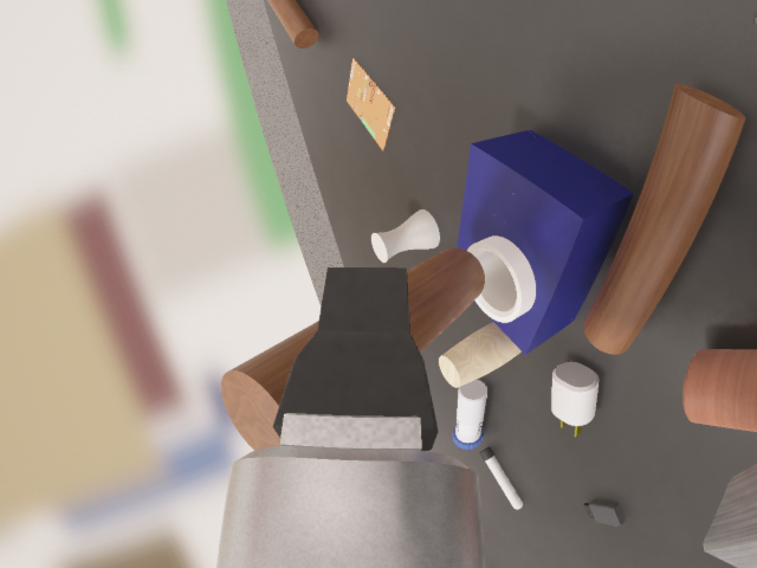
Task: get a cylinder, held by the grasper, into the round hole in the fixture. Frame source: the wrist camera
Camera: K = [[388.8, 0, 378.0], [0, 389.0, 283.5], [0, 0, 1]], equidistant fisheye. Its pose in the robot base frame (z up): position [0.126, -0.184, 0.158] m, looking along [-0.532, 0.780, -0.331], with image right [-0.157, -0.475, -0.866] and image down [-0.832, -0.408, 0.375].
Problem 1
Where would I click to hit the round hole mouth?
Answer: [490, 283]
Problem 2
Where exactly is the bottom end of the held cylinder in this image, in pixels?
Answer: [457, 276]
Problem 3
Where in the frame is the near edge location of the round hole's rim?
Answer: [508, 275]
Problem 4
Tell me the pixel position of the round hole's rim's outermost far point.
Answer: [475, 290]
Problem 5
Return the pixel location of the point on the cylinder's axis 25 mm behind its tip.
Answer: [434, 293]
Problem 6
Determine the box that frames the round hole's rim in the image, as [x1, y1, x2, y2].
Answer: [469, 252, 513, 313]
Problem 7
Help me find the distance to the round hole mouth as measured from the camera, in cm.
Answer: 18.8 cm
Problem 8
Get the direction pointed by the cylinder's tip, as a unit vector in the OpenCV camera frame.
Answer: [0.55, -0.30, 0.78]
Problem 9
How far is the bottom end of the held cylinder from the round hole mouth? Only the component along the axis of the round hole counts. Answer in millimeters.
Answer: 14.6 mm
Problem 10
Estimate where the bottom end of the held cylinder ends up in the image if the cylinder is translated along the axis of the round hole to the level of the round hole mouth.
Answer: [480, 265]
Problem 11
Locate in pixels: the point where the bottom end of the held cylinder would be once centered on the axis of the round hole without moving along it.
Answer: [467, 295]
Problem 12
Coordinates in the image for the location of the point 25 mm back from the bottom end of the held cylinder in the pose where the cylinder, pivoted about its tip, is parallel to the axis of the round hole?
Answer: [412, 297]
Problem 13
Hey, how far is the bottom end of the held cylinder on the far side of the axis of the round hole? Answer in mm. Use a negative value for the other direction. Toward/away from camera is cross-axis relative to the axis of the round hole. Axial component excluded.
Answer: 0.9
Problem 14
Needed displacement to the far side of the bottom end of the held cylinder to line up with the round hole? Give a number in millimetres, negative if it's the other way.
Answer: -0.9
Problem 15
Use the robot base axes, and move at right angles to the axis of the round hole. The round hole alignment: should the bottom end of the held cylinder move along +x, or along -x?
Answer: -x
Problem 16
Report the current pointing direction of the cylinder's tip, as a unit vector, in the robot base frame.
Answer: [-0.25, 0.47, -0.85]
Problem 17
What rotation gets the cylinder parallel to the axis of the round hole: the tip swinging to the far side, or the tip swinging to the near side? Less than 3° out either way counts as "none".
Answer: near side
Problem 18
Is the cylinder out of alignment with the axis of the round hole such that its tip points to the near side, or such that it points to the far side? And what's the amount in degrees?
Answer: far side, 31°
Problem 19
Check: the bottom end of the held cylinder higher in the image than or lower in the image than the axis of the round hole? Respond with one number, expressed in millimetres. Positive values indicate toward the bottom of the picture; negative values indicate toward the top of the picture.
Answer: -9.9
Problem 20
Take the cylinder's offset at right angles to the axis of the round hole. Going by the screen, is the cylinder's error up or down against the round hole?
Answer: The error is up on the screen.
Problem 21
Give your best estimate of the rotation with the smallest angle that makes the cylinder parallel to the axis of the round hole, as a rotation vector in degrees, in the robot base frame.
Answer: [-28, -15, 0]
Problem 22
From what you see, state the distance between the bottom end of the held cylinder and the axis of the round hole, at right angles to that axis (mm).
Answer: 10.0 mm
